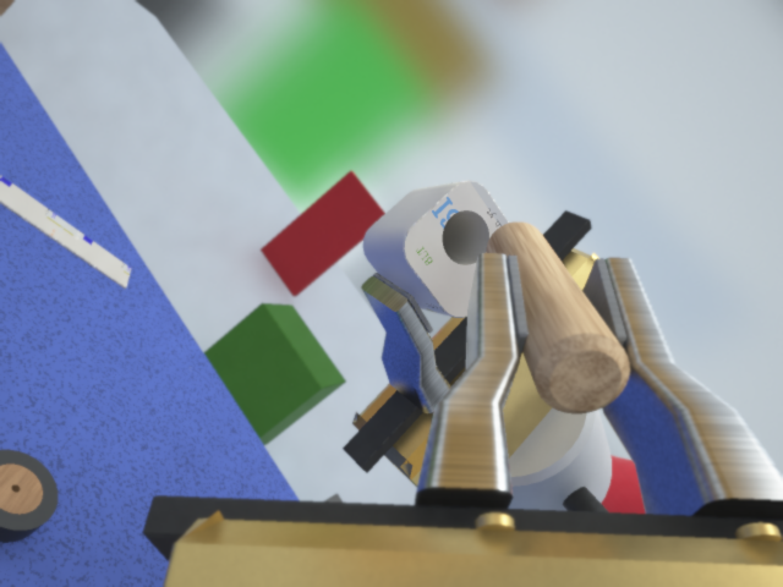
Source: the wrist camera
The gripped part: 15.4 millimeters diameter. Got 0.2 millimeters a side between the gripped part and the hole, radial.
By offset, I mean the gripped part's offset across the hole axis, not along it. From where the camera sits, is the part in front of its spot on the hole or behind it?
behind

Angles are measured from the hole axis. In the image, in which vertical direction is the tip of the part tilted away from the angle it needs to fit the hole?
Up

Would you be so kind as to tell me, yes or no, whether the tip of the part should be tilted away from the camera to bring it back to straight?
No

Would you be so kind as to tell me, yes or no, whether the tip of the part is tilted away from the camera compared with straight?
Yes

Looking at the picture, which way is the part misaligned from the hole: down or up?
Down

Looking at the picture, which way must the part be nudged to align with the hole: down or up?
Up

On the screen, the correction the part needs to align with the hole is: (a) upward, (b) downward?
(a) upward
